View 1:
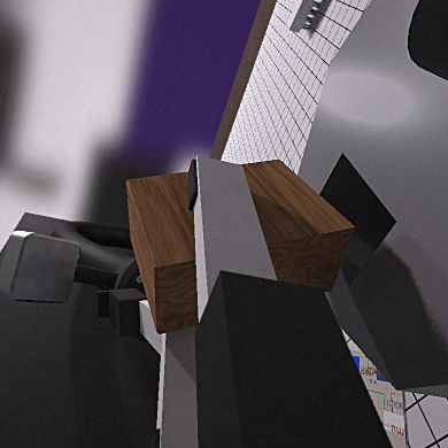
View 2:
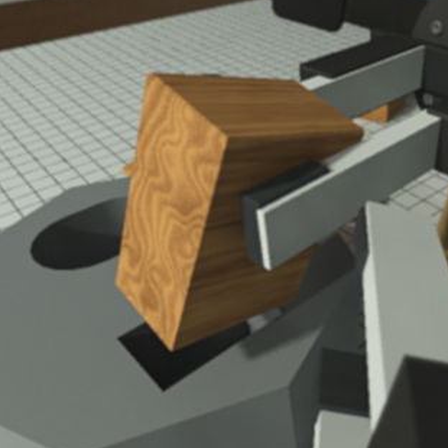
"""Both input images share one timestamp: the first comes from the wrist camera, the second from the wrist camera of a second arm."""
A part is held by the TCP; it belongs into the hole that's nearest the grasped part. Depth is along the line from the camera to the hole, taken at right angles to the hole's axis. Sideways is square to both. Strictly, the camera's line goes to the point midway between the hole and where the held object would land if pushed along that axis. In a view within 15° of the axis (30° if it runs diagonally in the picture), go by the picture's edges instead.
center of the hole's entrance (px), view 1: (345, 213)
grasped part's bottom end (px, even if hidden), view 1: (305, 219)
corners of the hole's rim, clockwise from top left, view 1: (342, 152), (396, 221), (349, 286), (311, 208)
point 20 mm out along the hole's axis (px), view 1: (297, 203)
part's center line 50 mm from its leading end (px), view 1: (180, 243)
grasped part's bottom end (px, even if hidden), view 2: (210, 294)
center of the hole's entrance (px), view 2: (203, 324)
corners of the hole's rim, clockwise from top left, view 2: (116, 338), (235, 270), (286, 310), (163, 392)
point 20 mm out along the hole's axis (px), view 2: (191, 280)
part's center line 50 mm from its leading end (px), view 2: (252, 155)
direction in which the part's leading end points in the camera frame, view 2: [-0.36, 0.75, 0.55]
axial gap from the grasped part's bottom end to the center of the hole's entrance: 15.5 mm
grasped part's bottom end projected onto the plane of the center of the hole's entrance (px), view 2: (218, 327)
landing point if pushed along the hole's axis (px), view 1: (342, 227)
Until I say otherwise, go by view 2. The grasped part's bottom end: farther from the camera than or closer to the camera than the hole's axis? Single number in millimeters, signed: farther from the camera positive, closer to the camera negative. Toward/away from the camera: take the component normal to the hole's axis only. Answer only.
-3.5
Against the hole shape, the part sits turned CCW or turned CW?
CCW
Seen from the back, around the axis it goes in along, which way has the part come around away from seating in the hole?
Counterclockwise
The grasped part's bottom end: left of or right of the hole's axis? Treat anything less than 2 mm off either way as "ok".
right
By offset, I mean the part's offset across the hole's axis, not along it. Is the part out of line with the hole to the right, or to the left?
right
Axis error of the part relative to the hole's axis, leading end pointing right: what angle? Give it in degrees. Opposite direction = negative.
-21.4
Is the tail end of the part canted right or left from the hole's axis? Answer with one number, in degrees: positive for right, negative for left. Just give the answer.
21.4
